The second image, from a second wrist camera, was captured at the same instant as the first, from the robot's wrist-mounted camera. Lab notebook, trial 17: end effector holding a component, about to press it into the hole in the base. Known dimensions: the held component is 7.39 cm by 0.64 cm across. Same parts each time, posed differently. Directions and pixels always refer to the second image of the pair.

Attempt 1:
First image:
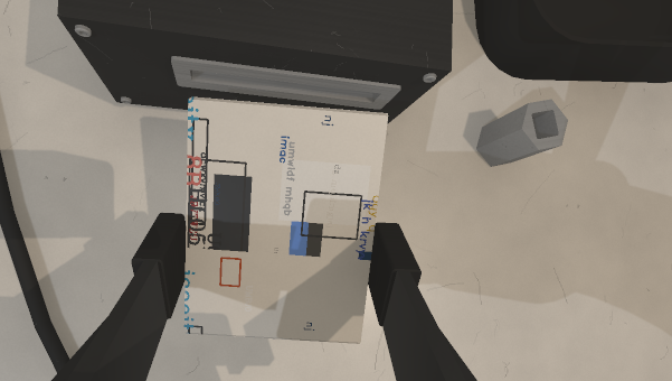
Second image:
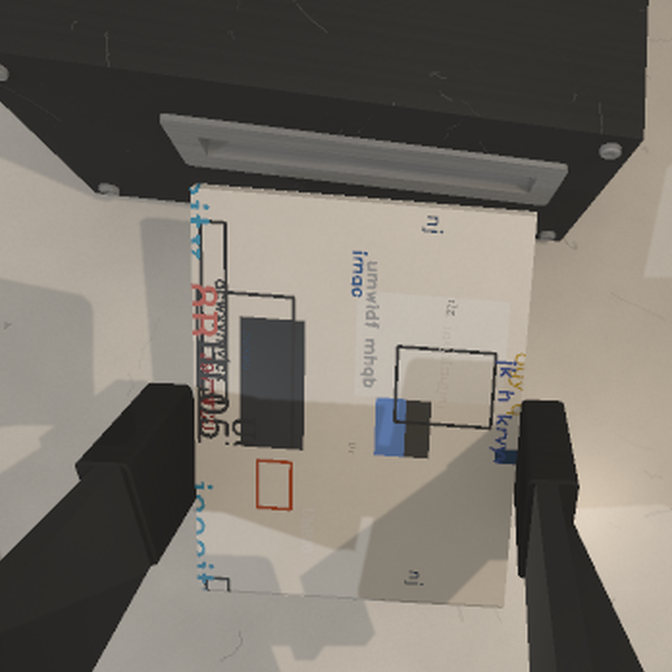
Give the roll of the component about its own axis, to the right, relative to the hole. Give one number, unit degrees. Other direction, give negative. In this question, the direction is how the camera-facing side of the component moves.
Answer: -8.0
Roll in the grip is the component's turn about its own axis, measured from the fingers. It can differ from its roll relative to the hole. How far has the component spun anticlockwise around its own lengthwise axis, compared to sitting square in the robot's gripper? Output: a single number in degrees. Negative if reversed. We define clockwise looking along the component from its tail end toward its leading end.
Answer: +0.2
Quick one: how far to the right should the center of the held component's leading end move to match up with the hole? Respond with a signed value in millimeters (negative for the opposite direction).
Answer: +1
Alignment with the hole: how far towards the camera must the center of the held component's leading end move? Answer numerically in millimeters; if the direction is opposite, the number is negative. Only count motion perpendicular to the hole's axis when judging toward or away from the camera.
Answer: -12
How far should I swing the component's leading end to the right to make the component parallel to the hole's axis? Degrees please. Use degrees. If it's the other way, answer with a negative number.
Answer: +0.9
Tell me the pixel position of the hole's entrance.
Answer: (374, 167)

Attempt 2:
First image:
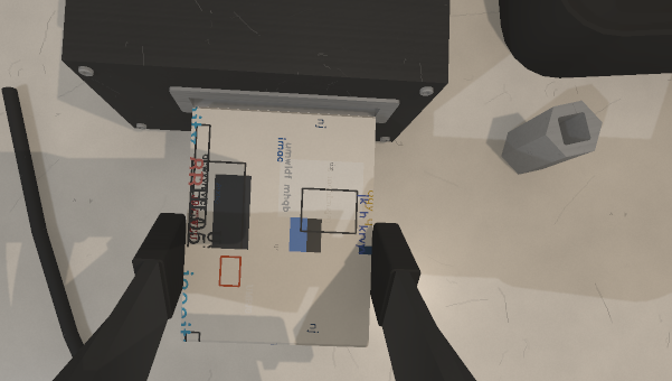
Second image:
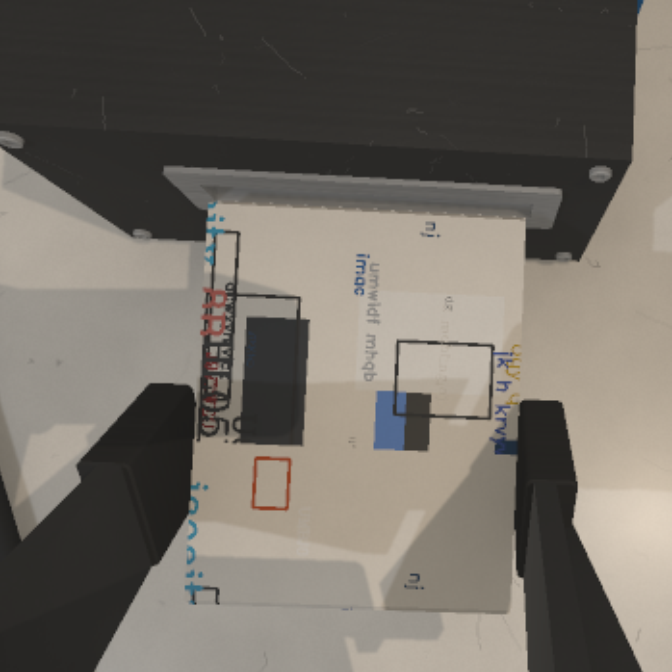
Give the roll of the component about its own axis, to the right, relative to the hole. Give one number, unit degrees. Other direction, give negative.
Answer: 0.0
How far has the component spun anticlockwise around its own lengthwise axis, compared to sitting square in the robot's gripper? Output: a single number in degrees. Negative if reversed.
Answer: 0.0
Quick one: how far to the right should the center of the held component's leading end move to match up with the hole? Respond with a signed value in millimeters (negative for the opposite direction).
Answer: 0
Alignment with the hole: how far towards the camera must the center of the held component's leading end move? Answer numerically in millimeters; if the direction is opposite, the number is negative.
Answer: 0
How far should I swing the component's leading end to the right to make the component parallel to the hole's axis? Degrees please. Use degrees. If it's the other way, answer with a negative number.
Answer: 0.0
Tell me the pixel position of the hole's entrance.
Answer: (371, 202)

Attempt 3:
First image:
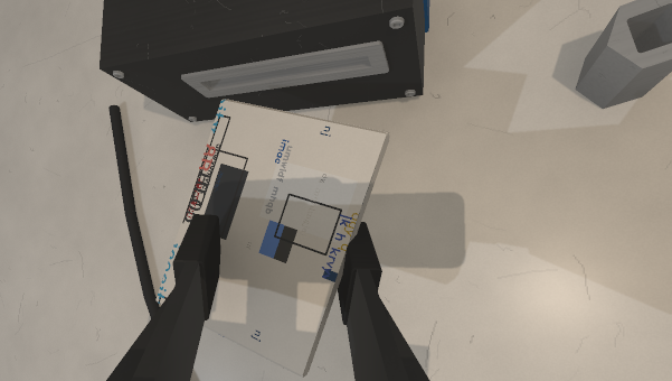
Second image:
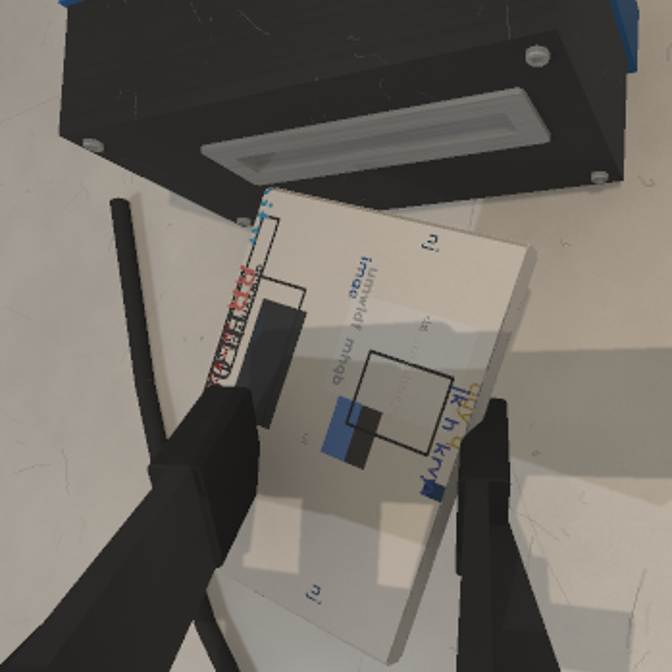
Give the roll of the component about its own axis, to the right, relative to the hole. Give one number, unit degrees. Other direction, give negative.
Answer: -1.9
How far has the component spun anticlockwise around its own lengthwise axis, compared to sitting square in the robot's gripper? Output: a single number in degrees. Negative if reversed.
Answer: +26.4
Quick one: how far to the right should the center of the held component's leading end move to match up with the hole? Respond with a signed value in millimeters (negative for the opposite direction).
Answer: -7
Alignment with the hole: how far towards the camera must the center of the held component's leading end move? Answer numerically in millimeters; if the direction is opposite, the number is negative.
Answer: -13
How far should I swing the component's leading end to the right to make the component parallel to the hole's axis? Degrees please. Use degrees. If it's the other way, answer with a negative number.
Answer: -15.2
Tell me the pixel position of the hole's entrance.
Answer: (368, 146)

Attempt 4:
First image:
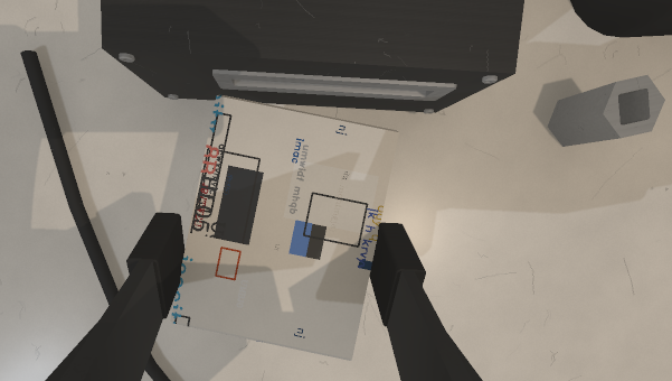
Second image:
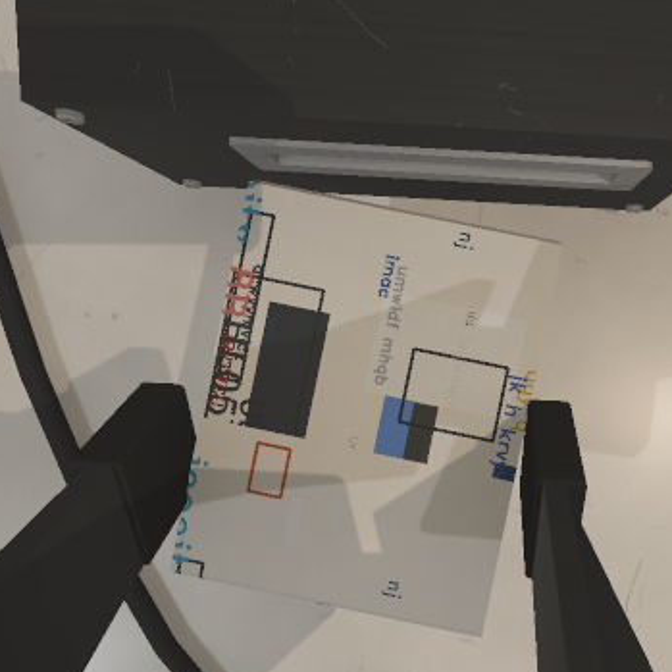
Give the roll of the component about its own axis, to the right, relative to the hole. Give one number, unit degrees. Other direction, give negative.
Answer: -3.7
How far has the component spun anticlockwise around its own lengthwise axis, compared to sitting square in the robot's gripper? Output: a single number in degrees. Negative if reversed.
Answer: +3.0
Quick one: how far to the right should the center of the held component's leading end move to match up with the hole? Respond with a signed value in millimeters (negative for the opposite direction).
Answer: +8
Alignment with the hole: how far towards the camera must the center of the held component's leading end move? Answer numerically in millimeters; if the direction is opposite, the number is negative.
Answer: +6
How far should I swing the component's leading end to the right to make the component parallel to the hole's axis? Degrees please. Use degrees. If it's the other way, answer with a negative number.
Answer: -9.8
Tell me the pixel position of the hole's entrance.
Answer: (445, 169)

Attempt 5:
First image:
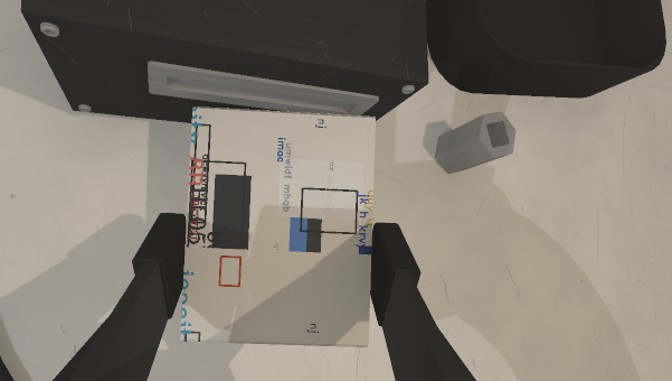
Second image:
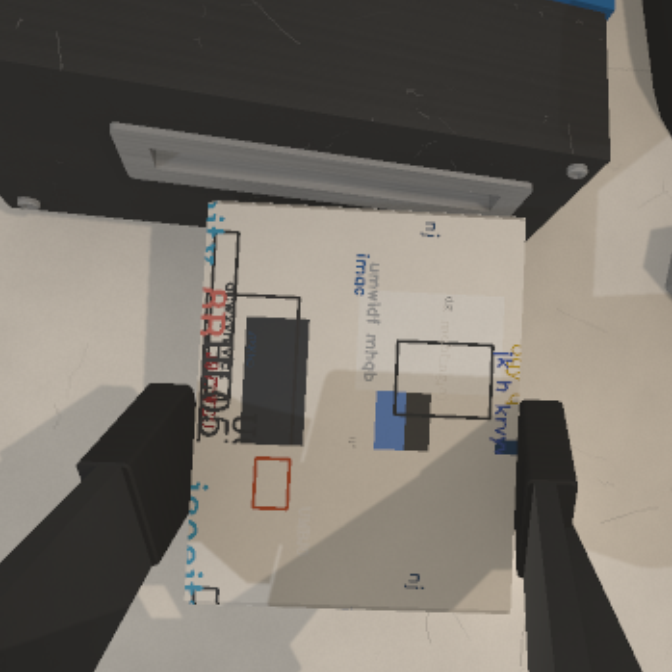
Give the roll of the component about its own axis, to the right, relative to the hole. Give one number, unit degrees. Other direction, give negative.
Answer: -17.0
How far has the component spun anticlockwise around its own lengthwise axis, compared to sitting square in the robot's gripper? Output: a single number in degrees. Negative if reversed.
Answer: 0.0
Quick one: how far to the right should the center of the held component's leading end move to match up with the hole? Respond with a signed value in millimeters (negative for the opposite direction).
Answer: -7
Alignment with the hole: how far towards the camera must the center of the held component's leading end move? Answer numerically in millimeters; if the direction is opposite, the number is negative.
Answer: +4
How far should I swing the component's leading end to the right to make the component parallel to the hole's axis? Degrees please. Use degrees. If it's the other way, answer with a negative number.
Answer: -3.0
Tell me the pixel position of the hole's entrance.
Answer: (338, 183)
